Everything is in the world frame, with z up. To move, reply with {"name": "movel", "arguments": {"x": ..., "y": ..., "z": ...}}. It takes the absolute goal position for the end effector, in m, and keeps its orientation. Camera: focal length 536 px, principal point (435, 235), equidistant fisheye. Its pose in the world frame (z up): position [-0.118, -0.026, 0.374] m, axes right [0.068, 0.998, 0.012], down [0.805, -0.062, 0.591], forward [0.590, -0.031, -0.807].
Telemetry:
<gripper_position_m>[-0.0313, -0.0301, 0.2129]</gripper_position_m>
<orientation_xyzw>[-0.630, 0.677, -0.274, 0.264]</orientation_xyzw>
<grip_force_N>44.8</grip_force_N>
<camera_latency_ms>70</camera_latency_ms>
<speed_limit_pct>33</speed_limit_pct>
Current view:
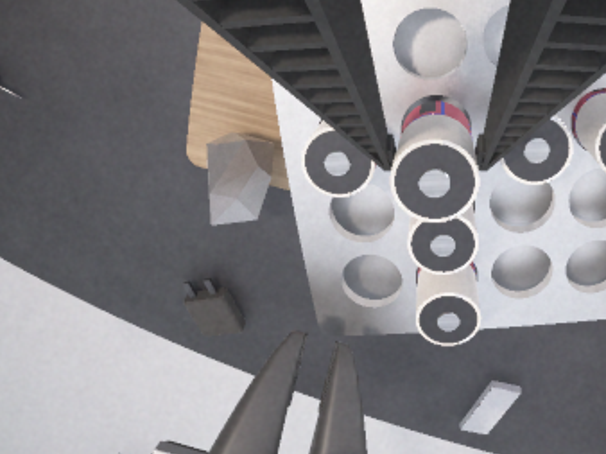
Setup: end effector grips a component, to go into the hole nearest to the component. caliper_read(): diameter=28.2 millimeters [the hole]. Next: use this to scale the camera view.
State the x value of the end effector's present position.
-0.0313 m

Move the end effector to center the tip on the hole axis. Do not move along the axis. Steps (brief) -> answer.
Now at [-0.0313, -0.0301, 0.2129]
Move by [0.0010, -0.0001, 0.0002]
x: -0.0313 + 0.0010 = -0.0303
y: -0.0301 - 0.0001 = -0.0302
z: 0.2129 + 0.0002 = 0.2131
=> {"name": "movel", "arguments": {"x": -0.0303, "y": -0.0302, "z": 0.2131}}
